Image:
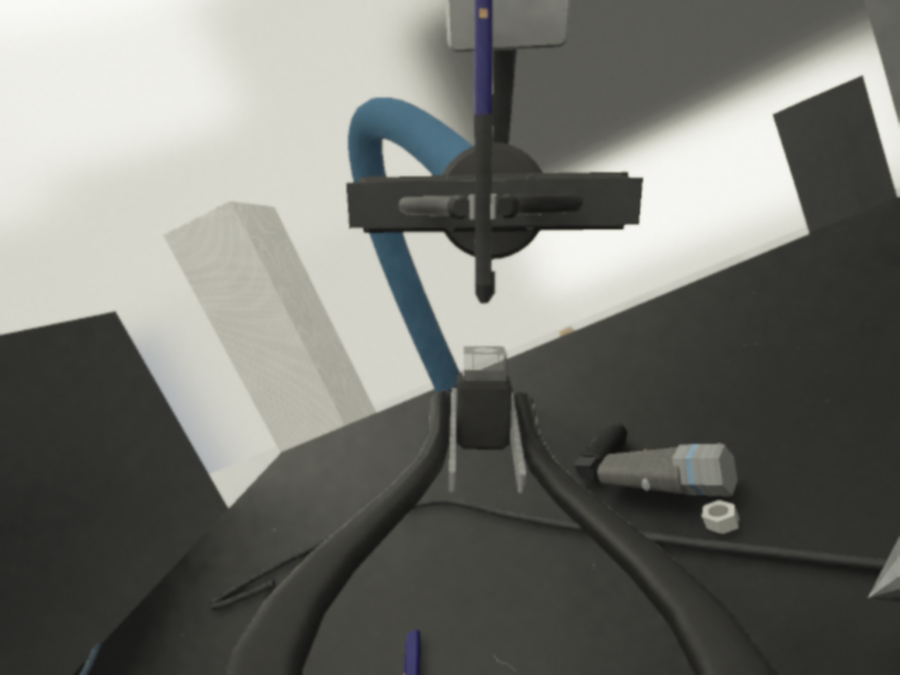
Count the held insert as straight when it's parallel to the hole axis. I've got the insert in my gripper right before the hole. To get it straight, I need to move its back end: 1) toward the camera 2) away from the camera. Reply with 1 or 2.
2
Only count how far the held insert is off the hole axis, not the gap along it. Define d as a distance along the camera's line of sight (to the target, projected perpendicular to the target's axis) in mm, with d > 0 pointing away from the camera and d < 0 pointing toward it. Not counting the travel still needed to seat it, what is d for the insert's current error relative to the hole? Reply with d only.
9.9
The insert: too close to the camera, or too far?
Too far
